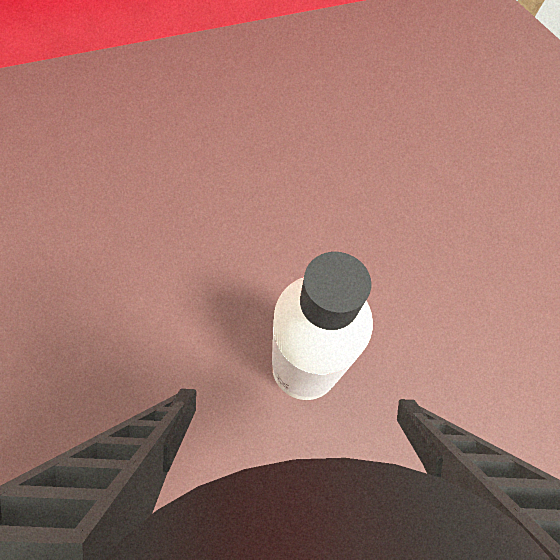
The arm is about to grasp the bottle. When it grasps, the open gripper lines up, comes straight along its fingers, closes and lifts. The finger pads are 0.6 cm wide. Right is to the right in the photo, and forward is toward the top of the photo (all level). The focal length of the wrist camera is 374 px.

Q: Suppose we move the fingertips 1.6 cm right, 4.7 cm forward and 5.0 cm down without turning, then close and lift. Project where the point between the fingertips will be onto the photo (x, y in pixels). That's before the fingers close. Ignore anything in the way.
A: [318, 329]

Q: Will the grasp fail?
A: No.

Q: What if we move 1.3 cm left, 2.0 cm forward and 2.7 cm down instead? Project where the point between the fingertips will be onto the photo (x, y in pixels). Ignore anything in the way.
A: [264, 368]

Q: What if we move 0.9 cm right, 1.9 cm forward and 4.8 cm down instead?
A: [307, 380]

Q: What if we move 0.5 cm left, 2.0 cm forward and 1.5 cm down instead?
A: [281, 362]
